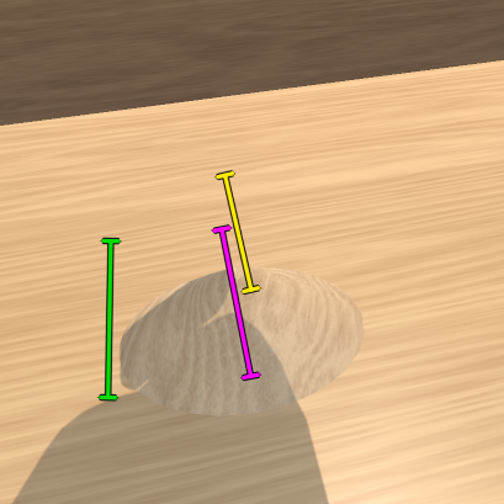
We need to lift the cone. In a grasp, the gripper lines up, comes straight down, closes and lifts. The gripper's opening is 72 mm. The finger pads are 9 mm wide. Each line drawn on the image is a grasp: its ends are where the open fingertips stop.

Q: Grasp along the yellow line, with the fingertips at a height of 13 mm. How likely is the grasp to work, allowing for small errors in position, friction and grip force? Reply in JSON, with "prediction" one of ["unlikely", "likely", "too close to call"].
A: {"prediction": "unlikely"}
